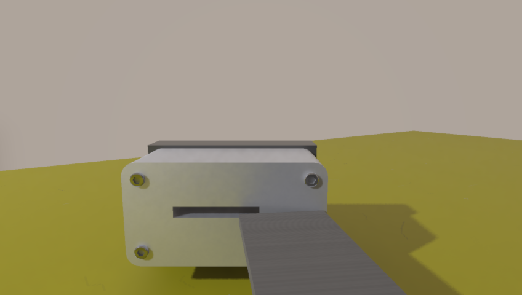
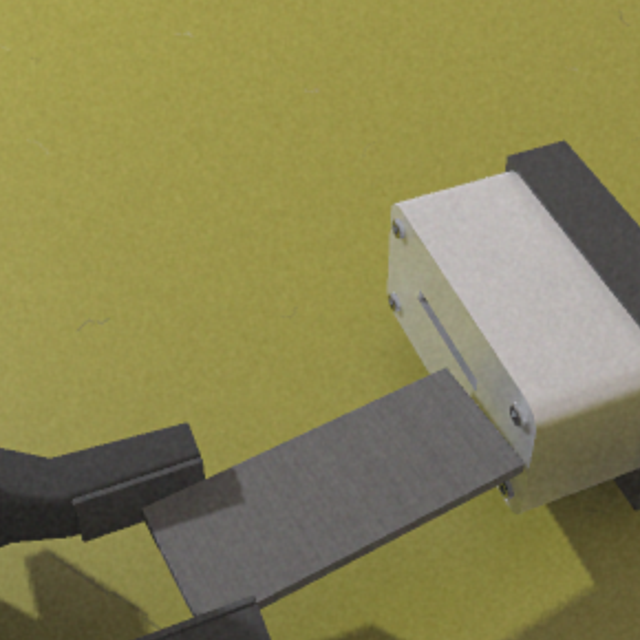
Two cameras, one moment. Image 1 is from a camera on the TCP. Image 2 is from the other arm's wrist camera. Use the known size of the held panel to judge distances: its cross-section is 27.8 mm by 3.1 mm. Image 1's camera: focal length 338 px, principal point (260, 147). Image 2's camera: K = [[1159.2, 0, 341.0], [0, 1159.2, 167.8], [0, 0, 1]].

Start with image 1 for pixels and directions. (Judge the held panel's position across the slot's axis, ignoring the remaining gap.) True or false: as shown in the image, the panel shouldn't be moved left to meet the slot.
False
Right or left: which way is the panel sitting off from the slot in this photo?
right
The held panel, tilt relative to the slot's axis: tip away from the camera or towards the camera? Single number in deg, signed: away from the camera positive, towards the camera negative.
+1.4
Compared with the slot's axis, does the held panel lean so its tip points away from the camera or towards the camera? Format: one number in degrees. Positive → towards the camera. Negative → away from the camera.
-1.4
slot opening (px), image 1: (216, 212)
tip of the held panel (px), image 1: (281, 216)
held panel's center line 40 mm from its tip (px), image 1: (319, 281)
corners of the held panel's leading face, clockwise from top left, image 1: (238, 214), (323, 210), (323, 219), (238, 223)
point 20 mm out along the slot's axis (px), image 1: (206, 237)
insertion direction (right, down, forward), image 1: [0.00, -0.15, 0.99]
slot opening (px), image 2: (446, 338)
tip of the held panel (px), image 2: (483, 417)
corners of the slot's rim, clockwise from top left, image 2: (419, 288), (477, 381), (475, 392), (418, 299)
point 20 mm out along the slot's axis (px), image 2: (362, 365)
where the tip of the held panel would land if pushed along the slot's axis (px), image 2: (492, 414)
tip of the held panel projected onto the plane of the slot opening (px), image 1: (281, 214)
